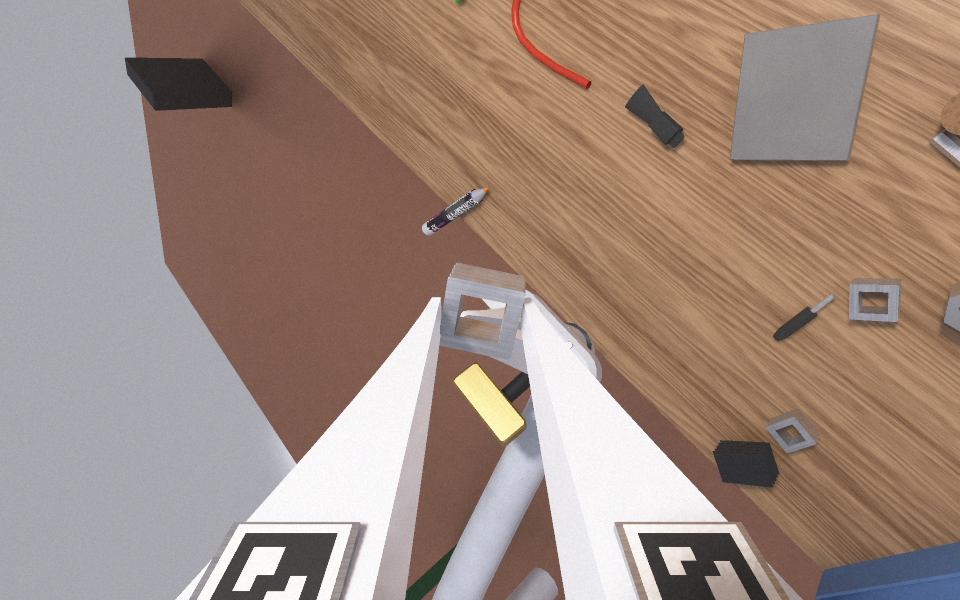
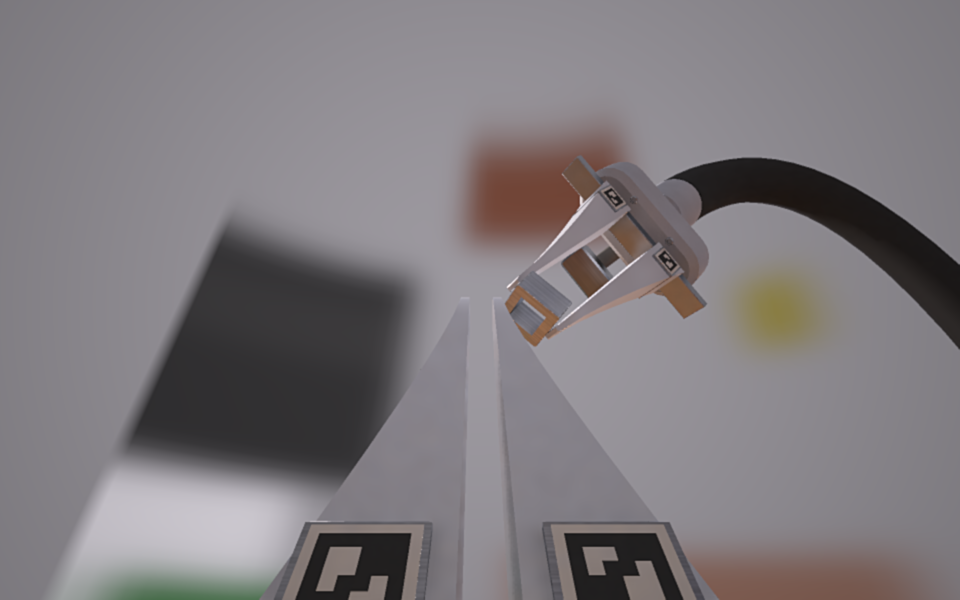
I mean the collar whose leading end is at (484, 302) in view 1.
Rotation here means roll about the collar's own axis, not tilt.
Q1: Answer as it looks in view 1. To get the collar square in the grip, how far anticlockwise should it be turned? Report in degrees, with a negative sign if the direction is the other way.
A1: 10.0
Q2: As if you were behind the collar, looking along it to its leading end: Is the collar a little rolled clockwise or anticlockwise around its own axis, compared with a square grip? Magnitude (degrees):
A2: 10.0° clockwise
